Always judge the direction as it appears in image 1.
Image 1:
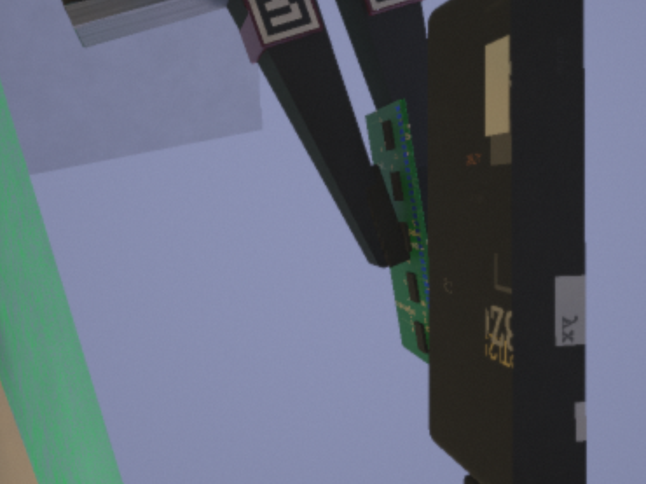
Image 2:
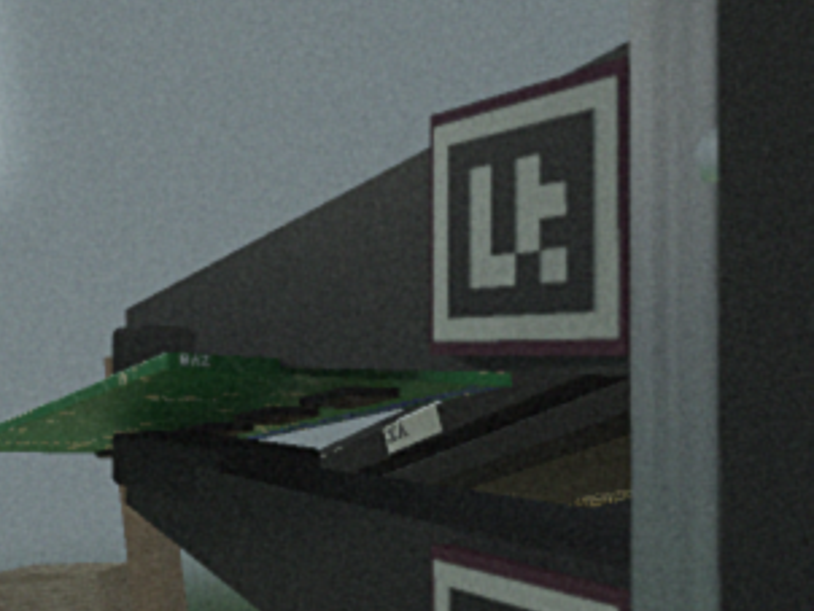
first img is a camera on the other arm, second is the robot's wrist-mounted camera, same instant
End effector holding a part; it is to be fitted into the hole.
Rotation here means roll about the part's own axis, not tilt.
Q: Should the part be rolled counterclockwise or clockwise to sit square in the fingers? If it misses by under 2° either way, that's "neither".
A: counterclockwise

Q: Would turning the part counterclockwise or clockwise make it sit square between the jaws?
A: counterclockwise
